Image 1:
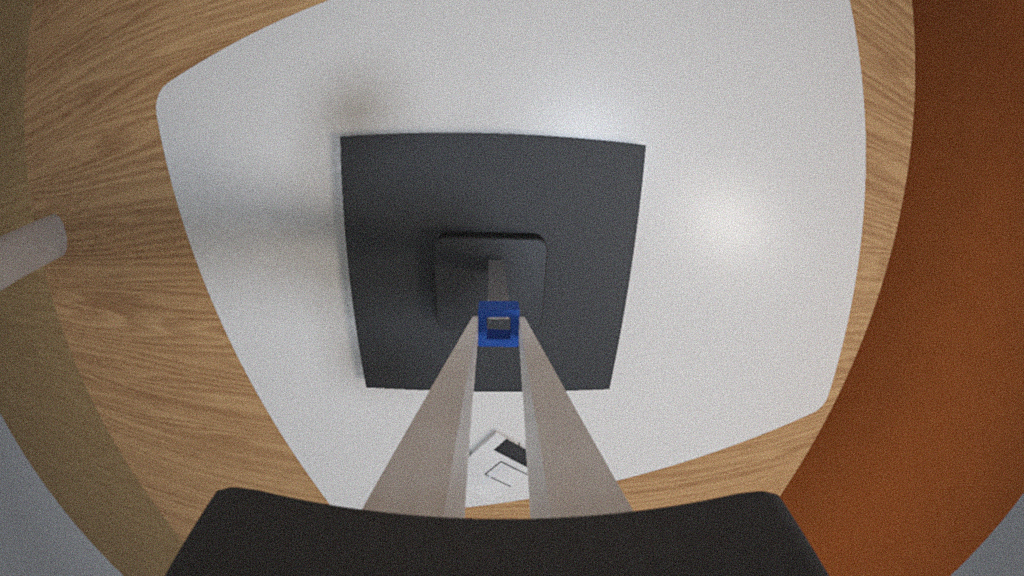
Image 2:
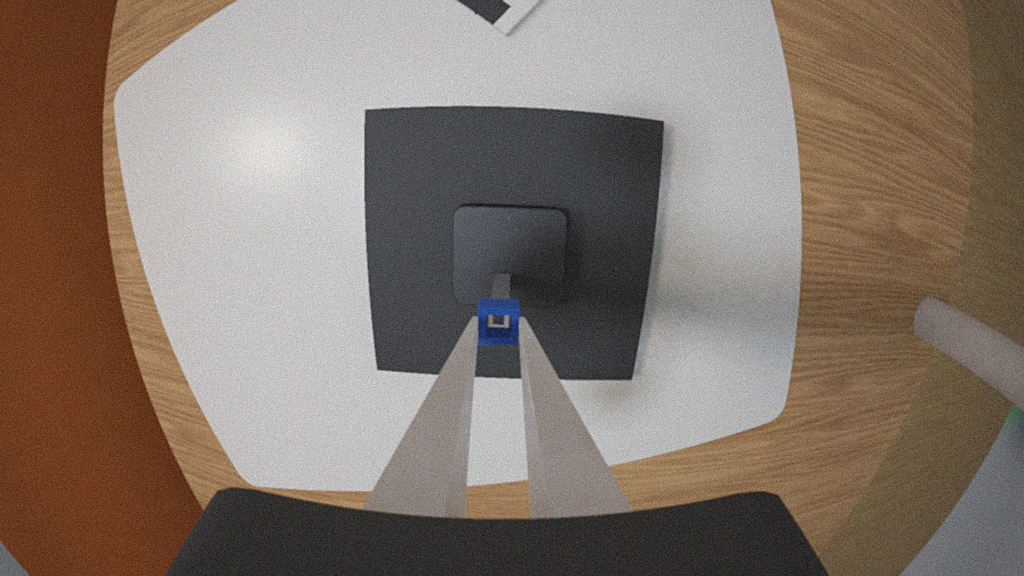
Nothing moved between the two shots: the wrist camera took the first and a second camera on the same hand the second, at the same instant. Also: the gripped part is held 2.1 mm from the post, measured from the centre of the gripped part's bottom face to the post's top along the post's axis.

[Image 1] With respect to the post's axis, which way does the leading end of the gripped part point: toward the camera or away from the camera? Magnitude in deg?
2 degrees away

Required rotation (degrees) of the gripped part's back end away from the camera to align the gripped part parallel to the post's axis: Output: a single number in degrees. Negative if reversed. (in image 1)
2

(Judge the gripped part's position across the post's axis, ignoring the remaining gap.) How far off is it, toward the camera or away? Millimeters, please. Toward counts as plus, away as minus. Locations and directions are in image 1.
-2 mm
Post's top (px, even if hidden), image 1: (498, 311)
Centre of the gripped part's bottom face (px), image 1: (498, 318)
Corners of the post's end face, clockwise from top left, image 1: (493, 306), (504, 306), (504, 317), (492, 317)
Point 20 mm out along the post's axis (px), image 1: (500, 335)
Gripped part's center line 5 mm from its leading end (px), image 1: (498, 324)
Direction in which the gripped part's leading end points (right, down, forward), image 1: [-0.03, -0.35, 0.94]
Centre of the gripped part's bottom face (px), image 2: (498, 316)
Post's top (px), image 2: (498, 319)
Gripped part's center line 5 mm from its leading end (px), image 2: (498, 321)
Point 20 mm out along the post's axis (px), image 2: (496, 340)
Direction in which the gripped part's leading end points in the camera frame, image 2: [-0.03, -0.35, 0.94]
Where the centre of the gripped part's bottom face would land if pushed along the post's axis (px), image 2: (498, 314)
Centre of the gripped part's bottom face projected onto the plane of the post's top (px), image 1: (498, 316)
